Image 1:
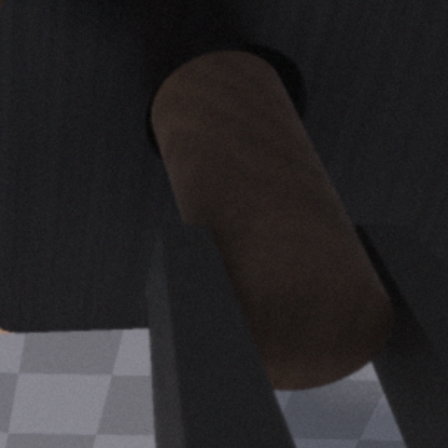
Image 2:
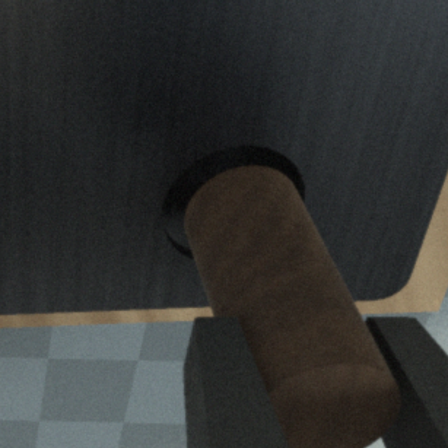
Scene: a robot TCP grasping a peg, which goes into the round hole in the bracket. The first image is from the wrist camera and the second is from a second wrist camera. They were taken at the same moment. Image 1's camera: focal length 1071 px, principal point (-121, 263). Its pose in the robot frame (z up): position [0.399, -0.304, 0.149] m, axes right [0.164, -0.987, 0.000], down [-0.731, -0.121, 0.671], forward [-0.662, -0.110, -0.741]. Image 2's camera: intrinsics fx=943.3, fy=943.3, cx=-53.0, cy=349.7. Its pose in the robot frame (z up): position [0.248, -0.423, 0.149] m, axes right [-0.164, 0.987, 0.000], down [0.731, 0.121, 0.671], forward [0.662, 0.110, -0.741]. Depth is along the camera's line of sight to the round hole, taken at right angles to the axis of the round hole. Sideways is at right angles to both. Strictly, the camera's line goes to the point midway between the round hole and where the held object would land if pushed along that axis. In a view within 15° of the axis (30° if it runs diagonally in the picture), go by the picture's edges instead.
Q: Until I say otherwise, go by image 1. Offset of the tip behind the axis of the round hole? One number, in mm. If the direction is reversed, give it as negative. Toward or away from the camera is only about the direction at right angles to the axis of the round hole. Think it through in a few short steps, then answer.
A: Image 1: tip at (216, 106), round hole at (225, 112)
Image 2: tip at (241, 214), round hole at (232, 207)
Let g be the gap along the axis, d the offset away from image 1's camera, and s the offset to the right in image 1
s ≈ -0.8 mm
In image 1 it looks -1.3 mm out along the axis: 0.62 g + 0.79 d = -1.3
In image 2 it looks 1.5 mm out along the axis: 0.6 g - 0.8 d + 0.01 s = 1.5
Solving: g = 0.2 mm, d = -1.8 mm
=> -1.8
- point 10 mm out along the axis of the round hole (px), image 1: (243, 155)
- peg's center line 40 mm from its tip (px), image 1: (297, 309)
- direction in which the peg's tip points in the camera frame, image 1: [0.01, -0.67, 0.74]
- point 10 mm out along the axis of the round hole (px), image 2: (247, 244)
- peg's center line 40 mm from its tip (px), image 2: (315, 392)
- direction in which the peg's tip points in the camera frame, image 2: [-0.01, -0.67, 0.74]
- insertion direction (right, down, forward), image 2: [0.00, -0.67, 0.74]
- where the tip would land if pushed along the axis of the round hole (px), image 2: (240, 214)
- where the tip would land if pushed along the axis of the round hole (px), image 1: (216, 105)
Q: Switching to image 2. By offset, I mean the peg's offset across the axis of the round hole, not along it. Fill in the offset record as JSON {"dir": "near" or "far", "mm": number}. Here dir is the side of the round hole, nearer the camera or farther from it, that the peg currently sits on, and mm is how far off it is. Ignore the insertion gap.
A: {"dir": "far", "mm": 1.8}
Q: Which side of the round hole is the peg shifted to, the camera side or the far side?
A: The far side, 1.8 mm.
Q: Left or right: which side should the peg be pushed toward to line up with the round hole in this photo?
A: left
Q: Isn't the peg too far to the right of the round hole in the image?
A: Yes
